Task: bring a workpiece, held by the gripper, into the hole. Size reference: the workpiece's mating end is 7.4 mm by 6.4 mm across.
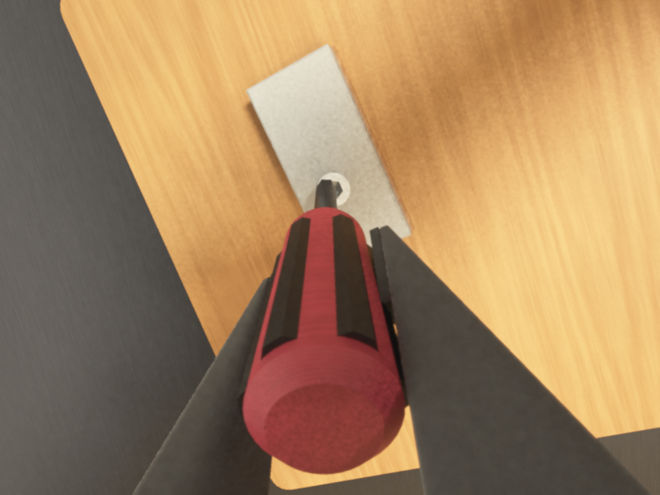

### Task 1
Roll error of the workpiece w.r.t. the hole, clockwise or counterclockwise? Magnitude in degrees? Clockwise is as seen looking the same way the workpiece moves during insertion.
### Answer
counterclockwise, 1.0 deg
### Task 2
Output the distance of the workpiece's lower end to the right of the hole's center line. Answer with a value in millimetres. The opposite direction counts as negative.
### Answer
-1
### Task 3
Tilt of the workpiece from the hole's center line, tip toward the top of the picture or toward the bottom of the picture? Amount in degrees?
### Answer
up, 7.9 deg
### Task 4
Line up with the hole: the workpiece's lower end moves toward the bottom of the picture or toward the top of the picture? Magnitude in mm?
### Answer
down, 2 mm
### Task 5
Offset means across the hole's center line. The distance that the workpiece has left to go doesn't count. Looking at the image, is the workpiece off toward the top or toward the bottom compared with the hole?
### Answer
It's off toward the top of the image.
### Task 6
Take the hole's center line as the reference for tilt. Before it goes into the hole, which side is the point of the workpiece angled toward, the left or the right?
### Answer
It's angled toward the left.
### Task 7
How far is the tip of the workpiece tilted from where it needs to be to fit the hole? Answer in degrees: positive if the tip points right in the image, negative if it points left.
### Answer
-10.5°
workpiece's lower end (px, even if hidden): x=325, y=187
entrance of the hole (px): x=333, y=189
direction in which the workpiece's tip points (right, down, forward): [-0.01, -0.38, 0.92]
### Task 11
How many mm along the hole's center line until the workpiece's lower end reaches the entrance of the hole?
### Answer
Can't tell exactly from nearly end-on: probably 3 to 21 mm. A look from the side would settle it.
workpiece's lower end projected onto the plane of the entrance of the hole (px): x=331, y=184
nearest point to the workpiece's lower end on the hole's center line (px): x=328, y=193
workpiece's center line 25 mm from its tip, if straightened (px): x=311, y=195
